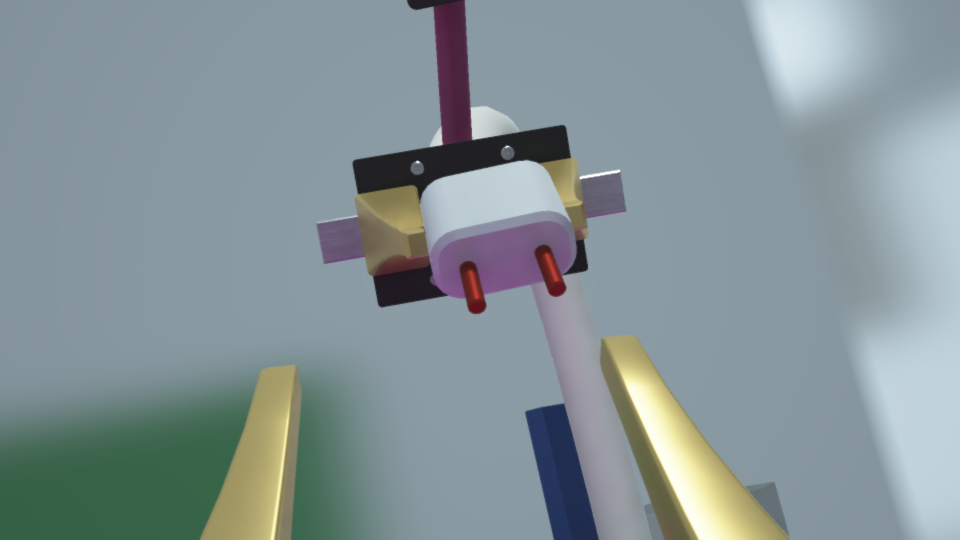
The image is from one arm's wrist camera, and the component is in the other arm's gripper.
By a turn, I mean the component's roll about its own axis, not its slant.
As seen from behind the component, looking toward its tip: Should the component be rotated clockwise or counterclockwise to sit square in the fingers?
counterclockwise

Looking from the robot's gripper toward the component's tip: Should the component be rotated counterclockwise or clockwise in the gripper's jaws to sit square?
counterclockwise

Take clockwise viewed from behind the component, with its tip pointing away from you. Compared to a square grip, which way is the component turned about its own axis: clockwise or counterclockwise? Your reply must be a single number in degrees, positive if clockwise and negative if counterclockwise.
3

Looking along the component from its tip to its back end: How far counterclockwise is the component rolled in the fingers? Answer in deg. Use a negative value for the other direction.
3
